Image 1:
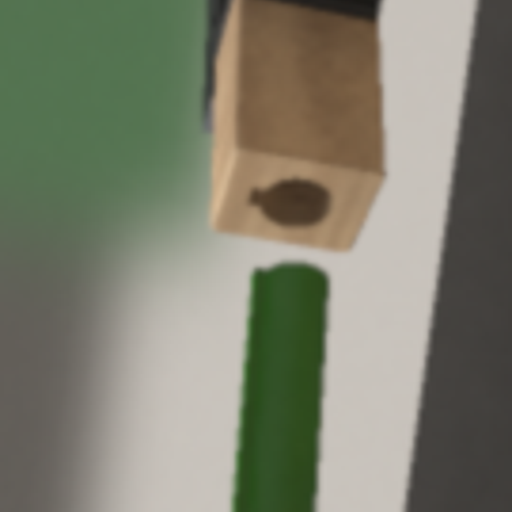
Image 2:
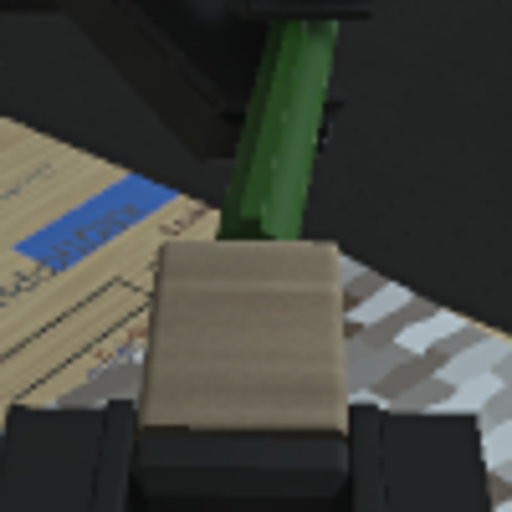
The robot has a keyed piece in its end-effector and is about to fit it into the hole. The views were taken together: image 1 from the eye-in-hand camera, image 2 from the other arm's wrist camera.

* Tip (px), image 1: (296, 279)
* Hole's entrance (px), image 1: (295, 204)
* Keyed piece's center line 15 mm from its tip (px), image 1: (288, 392)
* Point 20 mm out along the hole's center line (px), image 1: (296, 338)
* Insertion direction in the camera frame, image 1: [0.00, -0.89, 0.46]
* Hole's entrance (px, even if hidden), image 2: (248, 328)
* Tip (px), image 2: (250, 264)
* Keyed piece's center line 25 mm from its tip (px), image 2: (278, 142)
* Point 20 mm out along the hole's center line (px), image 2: (252, 222)
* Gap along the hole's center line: 12 mm
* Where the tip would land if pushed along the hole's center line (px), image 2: (248, 328)
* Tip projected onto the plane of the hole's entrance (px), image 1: (296, 204)
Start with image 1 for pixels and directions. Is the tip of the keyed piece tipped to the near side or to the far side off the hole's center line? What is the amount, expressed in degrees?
Near side, 5°
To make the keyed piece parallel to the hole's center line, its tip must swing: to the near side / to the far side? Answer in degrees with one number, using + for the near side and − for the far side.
-5
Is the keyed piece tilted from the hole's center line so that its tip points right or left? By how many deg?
Right, 4°
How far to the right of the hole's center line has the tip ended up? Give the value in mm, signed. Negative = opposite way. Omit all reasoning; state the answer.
0
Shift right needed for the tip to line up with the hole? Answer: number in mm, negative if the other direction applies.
0
